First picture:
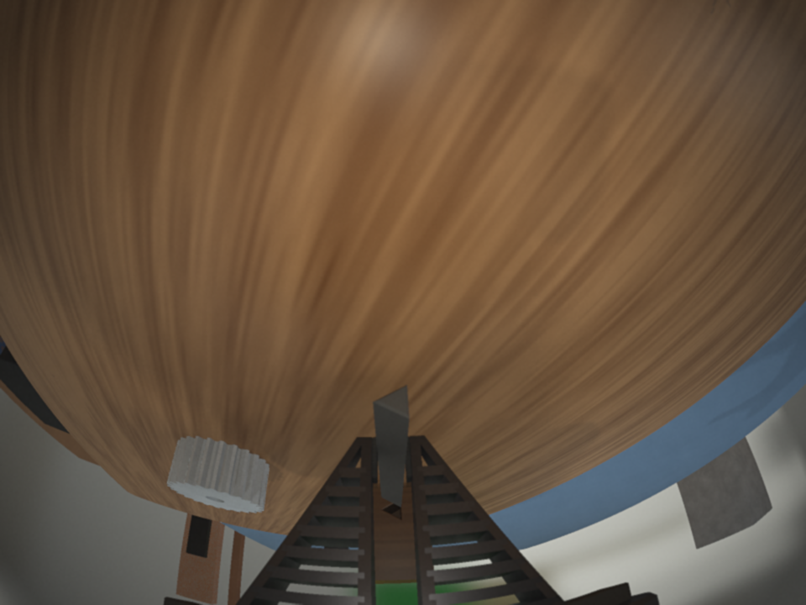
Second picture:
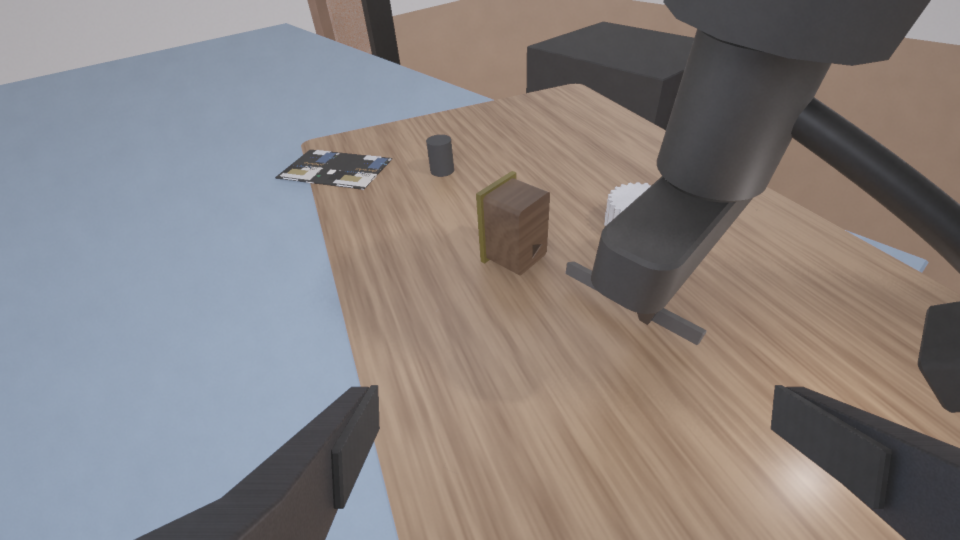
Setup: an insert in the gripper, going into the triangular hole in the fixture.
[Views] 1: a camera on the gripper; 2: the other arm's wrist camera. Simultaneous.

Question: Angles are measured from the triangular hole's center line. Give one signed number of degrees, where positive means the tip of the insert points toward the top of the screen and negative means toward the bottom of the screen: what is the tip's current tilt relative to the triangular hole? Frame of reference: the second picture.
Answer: 2
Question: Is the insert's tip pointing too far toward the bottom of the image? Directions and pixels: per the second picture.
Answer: No
